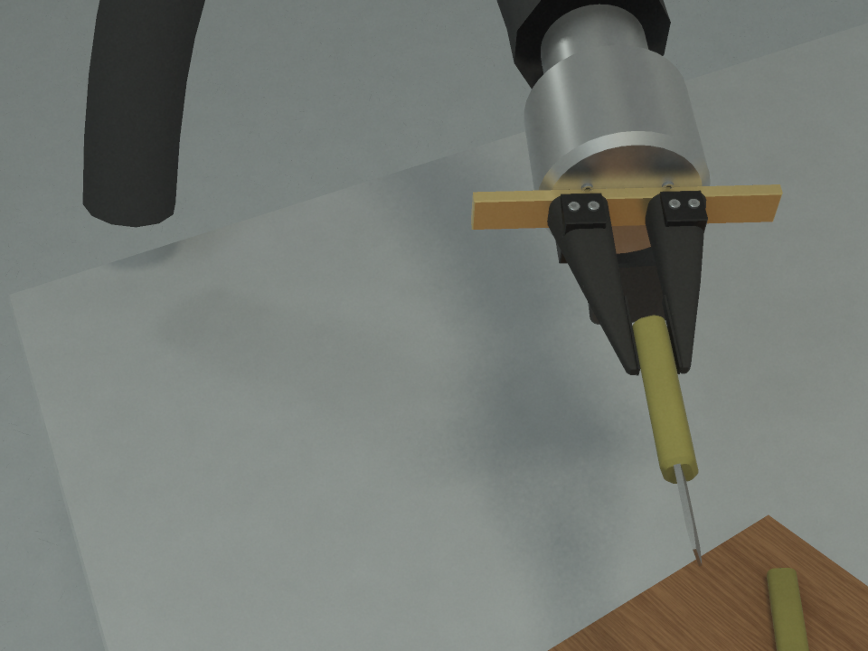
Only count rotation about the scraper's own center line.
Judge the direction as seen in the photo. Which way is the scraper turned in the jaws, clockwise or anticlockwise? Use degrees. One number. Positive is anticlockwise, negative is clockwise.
20

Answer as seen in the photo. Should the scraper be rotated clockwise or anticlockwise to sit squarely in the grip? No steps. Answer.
clockwise
